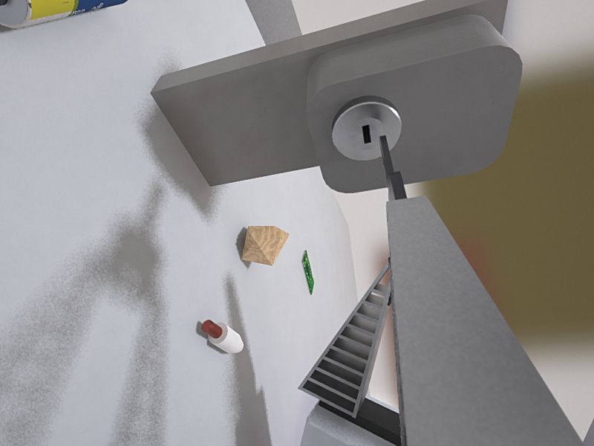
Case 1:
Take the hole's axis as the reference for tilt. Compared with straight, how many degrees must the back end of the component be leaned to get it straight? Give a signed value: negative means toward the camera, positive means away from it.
-6.0°

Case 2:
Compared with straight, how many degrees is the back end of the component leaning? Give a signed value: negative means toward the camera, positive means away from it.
+6.0°

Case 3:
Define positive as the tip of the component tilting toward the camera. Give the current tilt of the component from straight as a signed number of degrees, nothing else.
6.0

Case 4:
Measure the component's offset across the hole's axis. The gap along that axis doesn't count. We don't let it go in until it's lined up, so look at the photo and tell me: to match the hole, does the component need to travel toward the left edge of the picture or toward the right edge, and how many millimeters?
Toward the left edge, 5 mm
